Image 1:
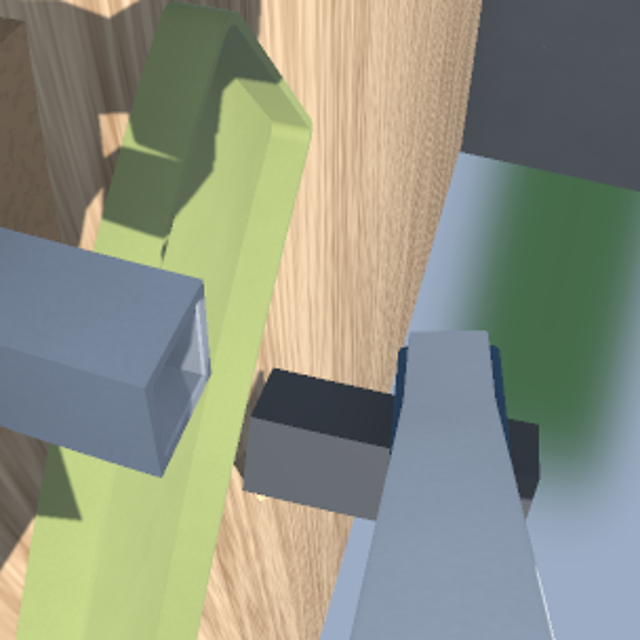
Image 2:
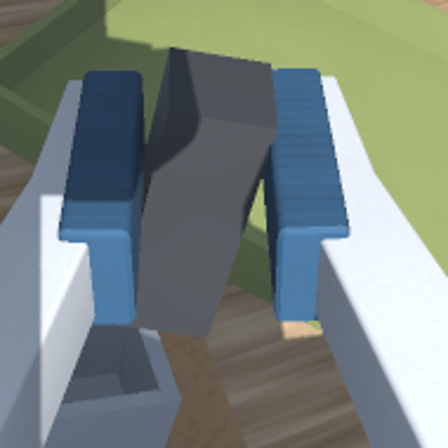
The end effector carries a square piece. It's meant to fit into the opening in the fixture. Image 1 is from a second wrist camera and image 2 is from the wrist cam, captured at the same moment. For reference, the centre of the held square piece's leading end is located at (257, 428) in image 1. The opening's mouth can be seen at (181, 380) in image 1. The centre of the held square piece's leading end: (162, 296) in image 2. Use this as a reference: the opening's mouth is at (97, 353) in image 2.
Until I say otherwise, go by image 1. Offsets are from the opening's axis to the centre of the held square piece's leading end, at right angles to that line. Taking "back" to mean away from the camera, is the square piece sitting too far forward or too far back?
too far back

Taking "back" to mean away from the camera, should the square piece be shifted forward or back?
forward

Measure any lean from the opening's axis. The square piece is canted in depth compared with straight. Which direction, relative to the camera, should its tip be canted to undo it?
Away from the camera

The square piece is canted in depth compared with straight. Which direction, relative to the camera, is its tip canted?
Toward the camera

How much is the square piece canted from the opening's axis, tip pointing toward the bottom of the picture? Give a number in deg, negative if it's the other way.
1

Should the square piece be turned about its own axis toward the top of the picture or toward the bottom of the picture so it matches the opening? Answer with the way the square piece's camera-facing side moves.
Down

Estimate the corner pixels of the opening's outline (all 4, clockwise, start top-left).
(197, 305), (204, 375), (166, 453), (154, 386)

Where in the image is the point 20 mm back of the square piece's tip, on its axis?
(411, 463)

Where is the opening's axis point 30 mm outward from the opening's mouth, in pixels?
(422, 441)

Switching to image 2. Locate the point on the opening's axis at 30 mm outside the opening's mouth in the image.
(127, 207)

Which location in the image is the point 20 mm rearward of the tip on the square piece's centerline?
(194, 186)

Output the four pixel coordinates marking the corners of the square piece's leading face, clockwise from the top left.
(119, 257), (206, 270), (207, 337), (114, 325)

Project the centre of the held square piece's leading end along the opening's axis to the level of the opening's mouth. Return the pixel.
(151, 335)

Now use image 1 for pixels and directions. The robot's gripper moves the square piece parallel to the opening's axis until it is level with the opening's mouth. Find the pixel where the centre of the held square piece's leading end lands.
(191, 410)

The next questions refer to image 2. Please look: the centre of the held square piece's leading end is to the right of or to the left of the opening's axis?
Right

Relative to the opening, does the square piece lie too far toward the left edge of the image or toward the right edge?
It lies too far toward the right edge.
